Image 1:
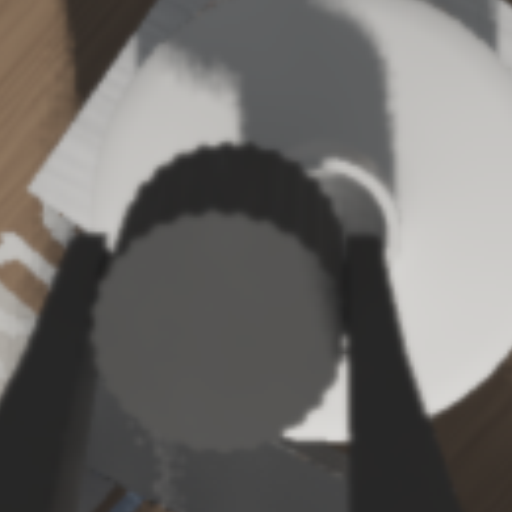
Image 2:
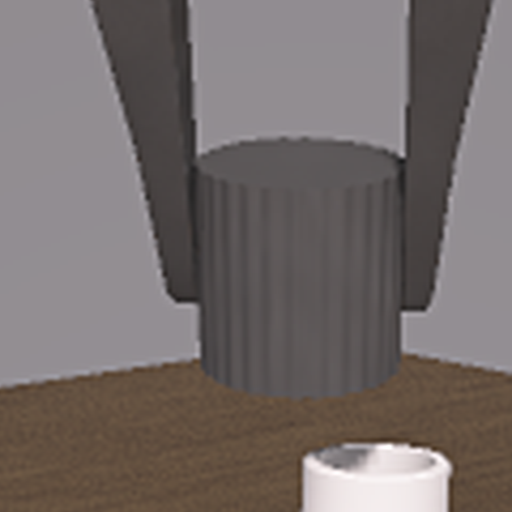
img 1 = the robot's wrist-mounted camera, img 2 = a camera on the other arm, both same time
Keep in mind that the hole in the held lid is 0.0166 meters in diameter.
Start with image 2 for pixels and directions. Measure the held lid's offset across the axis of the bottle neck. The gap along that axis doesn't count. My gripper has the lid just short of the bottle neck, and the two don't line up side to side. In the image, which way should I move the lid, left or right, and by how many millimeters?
Right, 8 mm
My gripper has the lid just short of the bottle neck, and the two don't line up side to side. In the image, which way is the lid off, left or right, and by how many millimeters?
Left, 8 mm
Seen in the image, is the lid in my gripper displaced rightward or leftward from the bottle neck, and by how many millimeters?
Leftward, 8 mm
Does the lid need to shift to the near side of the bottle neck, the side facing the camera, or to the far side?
near
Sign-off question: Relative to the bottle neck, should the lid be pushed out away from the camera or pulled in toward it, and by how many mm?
In toward the camera, 1 mm
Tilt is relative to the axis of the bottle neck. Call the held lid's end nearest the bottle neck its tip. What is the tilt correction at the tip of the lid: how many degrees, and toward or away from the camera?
9° toward the camera
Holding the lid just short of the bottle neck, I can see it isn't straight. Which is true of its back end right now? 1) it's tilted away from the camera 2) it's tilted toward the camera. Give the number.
2
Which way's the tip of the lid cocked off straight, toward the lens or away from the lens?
Away
